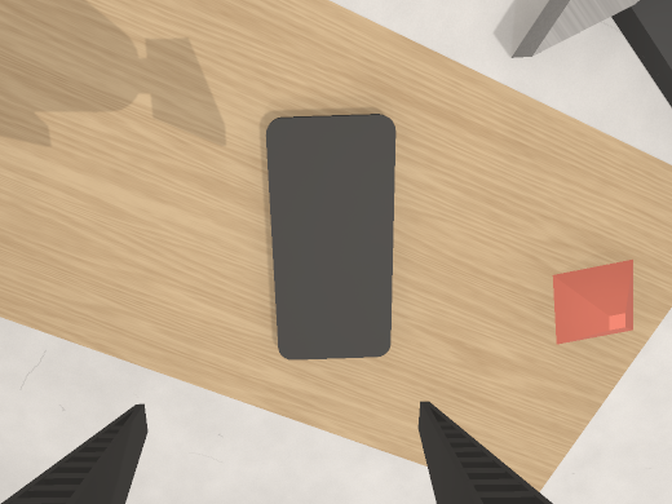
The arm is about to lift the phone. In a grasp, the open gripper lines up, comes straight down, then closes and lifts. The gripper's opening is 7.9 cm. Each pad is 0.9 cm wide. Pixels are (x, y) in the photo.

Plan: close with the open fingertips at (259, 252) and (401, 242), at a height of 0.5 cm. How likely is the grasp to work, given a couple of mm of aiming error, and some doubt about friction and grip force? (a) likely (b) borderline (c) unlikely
a
